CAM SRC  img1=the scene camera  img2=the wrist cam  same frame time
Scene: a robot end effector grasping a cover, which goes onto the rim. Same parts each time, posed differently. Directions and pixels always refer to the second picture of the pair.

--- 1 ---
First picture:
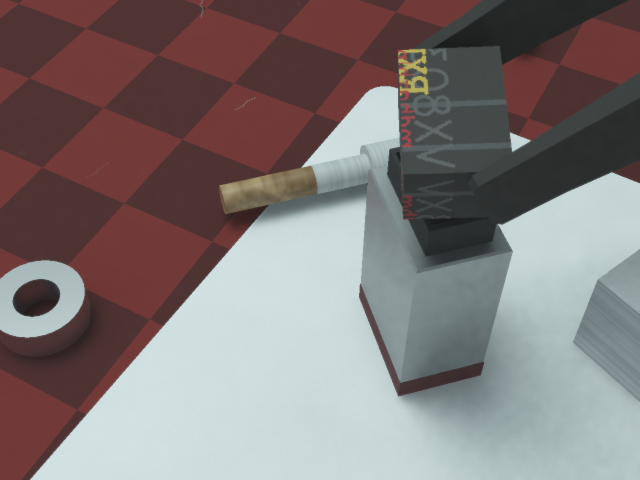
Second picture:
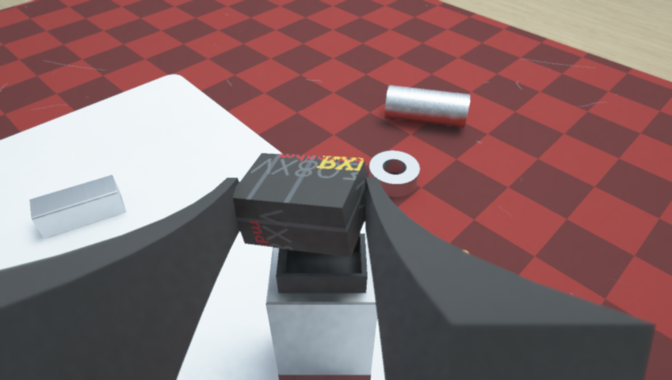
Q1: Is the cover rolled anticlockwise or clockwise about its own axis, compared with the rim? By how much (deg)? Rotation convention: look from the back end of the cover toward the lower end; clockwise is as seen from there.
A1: 17° clockwise
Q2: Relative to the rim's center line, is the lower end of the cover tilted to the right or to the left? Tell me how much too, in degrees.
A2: 8° right
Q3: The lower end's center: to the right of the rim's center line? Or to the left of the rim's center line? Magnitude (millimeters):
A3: 3.8 mm left
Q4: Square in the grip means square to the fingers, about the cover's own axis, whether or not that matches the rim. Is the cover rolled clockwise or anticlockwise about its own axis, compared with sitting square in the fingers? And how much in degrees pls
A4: 18° clockwise
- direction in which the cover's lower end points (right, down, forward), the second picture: [0.14, 0.79, 0.60]

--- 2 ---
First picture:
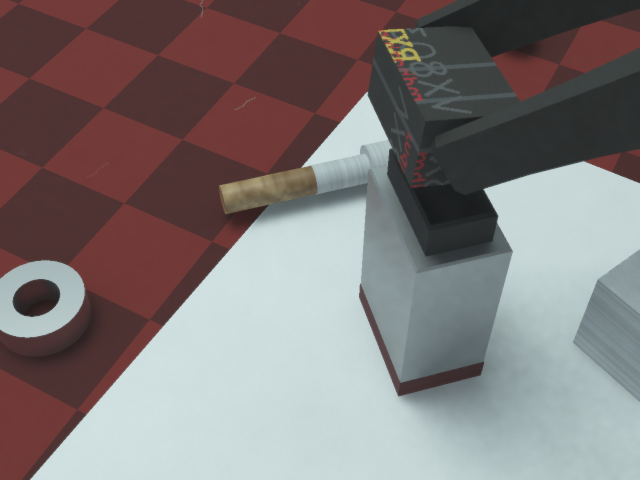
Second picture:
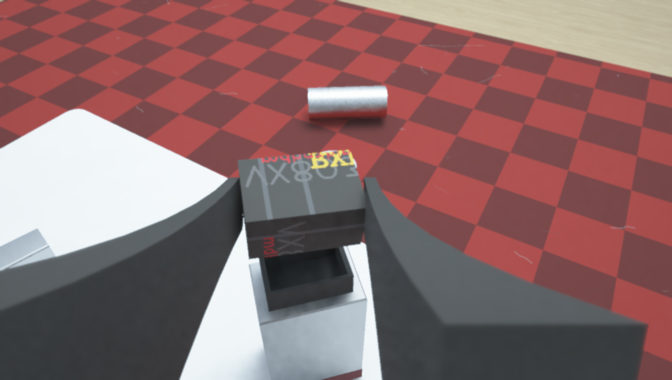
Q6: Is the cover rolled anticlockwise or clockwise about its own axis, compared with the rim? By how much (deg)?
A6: 2° clockwise
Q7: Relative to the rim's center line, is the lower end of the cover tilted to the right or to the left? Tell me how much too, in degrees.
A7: 5° left
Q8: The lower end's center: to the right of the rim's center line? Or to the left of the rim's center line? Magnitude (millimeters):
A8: 0.6 mm left
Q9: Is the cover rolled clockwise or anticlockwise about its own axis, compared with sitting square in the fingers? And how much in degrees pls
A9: 13° anticlockwise
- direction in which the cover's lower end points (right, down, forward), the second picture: [-0.09, 0.65, 0.76]

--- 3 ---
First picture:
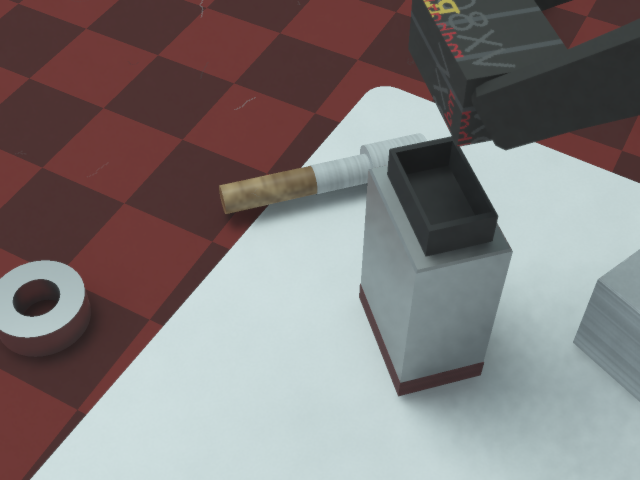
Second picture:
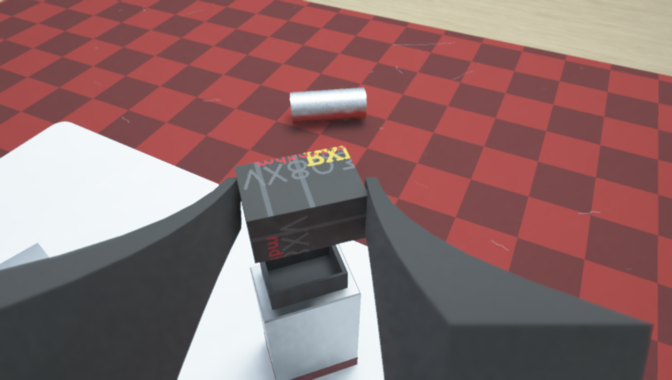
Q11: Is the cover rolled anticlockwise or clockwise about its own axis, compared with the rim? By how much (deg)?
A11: 2° clockwise
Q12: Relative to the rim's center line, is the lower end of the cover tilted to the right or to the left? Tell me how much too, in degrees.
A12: 0°
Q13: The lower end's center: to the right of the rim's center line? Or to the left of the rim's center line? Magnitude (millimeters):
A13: 1.1 mm right
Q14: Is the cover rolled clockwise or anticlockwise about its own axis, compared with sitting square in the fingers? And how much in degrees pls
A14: 17° anticlockwise
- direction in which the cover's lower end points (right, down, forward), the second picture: [0.00, 0.72, 0.70]
